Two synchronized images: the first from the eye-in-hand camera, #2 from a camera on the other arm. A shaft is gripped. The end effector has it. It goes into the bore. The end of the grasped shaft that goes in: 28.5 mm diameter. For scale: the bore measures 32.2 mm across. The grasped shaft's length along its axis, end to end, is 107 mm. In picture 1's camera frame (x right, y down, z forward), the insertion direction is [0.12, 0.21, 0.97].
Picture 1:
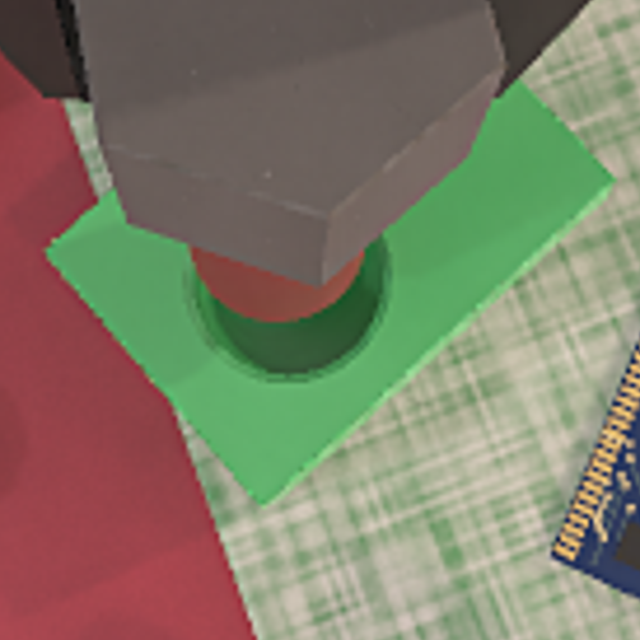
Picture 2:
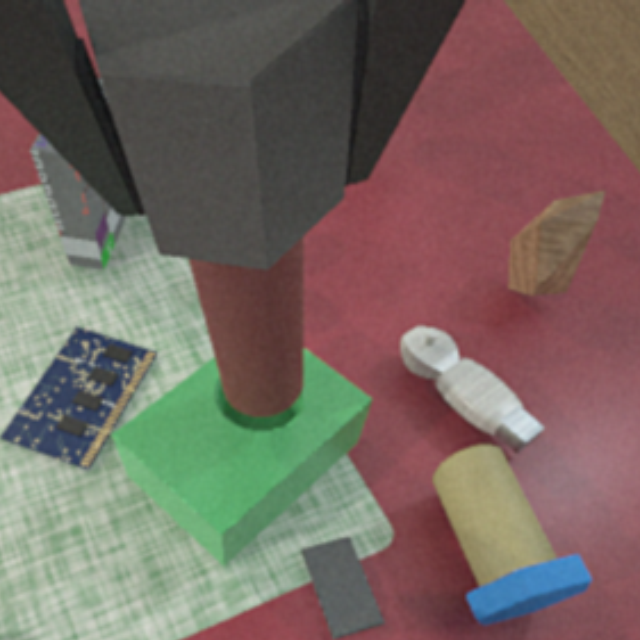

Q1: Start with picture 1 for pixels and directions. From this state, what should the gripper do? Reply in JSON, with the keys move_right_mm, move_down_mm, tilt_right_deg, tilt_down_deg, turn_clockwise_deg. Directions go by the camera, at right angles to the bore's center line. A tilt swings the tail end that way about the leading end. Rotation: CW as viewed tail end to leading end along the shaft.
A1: {"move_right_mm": -0.1, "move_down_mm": 5.9, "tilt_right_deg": -7, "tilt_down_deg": 7, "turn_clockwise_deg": 0}

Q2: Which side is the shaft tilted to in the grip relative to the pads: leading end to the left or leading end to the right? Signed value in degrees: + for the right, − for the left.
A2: 0
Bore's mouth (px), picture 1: (286, 276)
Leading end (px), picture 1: (277, 232)
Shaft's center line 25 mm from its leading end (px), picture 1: (277, 195)
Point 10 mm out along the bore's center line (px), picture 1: (279, 272)
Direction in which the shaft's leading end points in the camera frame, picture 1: [0.00, 0.33, 0.95]
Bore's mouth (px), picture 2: (261, 392)
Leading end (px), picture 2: (263, 380)
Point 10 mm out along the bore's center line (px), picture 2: (262, 374)
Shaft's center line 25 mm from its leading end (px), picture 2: (256, 333)
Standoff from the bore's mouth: 14.0 mm
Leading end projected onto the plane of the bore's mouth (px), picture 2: (261, 405)
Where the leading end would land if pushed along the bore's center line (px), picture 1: (287, 241)

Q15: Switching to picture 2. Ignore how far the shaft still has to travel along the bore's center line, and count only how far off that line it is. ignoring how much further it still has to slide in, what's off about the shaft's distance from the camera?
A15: it's too close
